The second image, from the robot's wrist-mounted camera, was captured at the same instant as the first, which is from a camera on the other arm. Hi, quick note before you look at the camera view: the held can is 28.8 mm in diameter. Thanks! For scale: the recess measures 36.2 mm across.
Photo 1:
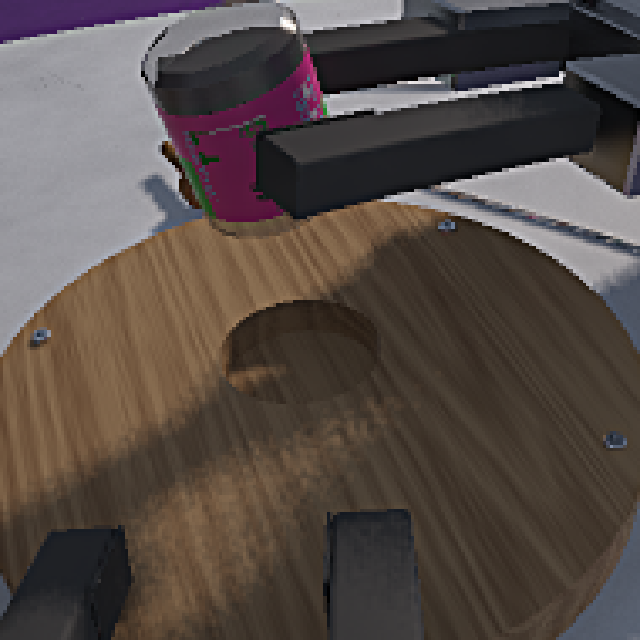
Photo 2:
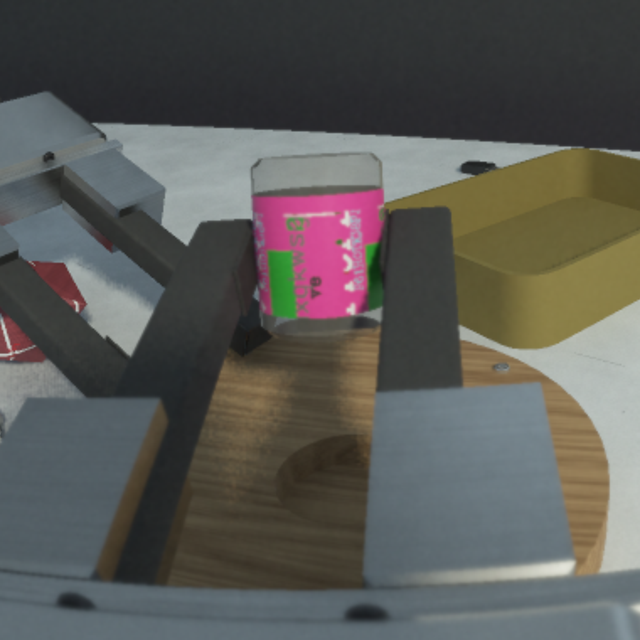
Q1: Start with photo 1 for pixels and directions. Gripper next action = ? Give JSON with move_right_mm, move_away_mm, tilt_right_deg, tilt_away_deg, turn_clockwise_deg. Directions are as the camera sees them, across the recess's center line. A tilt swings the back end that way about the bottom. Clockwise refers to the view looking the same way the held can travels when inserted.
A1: {"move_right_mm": 1.4, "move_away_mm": 0.9, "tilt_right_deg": 12, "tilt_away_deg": 5, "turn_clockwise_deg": 0}

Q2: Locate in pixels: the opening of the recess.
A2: (300, 348)

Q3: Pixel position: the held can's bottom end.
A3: (276, 195)

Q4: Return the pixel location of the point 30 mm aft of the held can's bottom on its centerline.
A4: (228, 71)

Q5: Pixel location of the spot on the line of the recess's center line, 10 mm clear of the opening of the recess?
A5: (296, 313)

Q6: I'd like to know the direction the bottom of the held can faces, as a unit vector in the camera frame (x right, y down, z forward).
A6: [0.21, 0.54, 0.82]

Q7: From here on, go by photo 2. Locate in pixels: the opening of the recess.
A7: (346, 476)

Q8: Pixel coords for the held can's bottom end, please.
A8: (326, 327)

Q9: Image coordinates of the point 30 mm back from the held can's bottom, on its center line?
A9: (317, 193)

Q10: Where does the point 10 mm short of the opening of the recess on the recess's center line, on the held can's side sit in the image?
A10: (341, 443)

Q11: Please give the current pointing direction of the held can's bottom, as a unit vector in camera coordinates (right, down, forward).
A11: [0.04, 0.99, 0.11]

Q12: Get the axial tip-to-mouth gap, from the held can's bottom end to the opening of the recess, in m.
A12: 0.041 m

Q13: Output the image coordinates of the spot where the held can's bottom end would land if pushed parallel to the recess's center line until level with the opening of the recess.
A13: (346, 472)

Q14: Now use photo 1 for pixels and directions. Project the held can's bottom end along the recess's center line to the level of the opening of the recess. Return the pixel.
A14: (294, 352)
